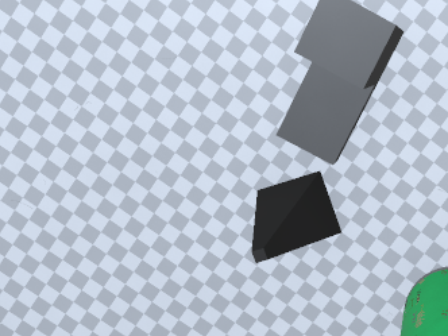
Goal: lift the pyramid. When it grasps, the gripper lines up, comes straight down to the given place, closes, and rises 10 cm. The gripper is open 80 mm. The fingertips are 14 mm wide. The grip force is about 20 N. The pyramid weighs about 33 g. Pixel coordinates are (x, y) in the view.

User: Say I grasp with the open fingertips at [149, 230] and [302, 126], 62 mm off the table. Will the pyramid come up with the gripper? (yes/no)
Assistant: no
